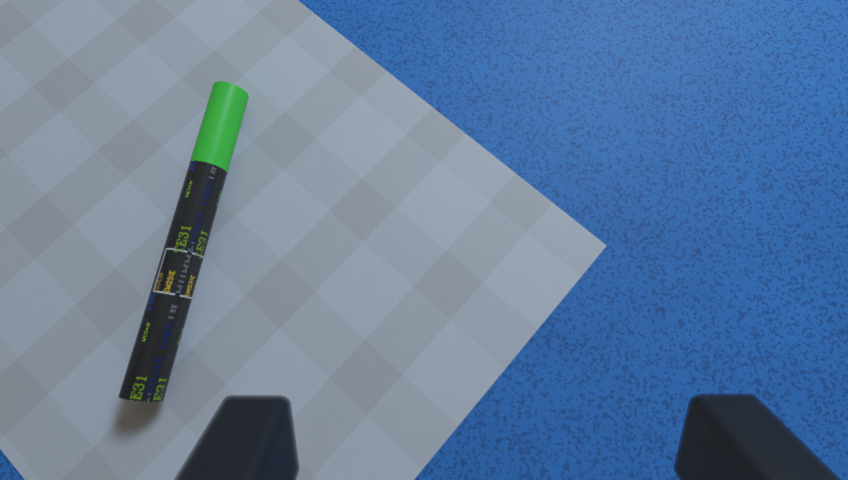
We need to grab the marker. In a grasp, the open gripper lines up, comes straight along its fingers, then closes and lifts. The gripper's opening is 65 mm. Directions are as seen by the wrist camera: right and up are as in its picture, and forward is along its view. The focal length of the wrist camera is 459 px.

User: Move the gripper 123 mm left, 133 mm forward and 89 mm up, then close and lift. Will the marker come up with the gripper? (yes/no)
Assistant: yes

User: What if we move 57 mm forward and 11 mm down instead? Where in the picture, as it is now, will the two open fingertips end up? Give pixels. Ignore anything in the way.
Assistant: (349, 389) and (571, 388)
